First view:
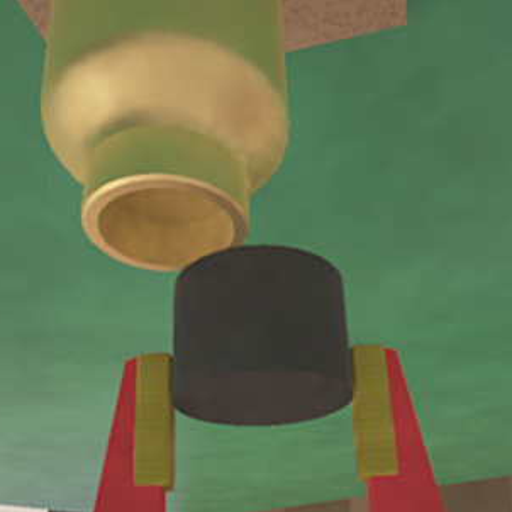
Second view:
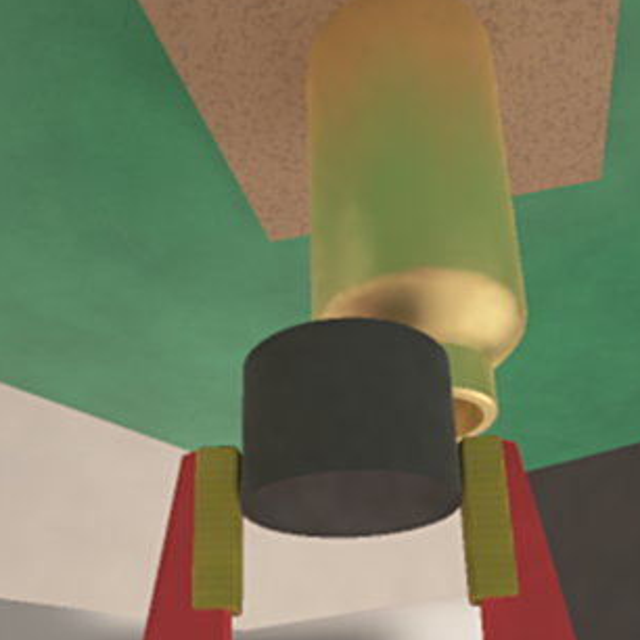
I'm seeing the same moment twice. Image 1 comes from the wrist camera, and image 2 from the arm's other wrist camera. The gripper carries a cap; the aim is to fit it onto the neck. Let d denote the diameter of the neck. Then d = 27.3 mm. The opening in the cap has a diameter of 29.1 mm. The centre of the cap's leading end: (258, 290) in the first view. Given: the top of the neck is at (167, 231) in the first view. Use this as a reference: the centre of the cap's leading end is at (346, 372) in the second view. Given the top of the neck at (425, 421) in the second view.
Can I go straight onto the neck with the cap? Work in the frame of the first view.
Not yet. Shift the cap 16.4 mm left and 20.1 mm closer to the camera. Then push it straight on.
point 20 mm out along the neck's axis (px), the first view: (165, 341)
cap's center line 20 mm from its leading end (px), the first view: (262, 384)
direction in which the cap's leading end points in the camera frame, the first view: [-0.04, -0.94, 0.33]
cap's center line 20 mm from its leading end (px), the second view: (351, 487)
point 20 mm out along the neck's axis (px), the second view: (433, 522)
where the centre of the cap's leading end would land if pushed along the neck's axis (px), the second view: (346, 371)
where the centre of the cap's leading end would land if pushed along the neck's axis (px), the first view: (258, 289)
